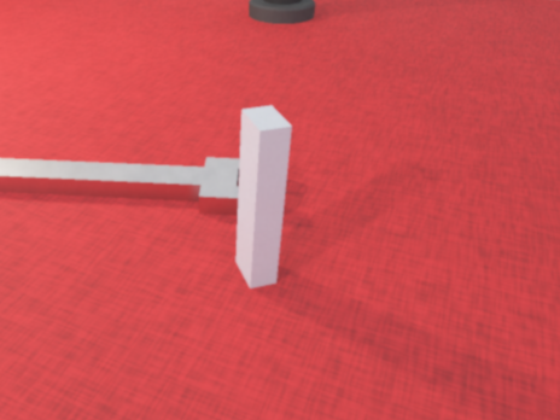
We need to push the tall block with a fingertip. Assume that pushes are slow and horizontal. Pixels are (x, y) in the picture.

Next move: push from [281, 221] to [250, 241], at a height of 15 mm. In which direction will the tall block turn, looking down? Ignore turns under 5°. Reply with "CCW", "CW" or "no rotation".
CCW
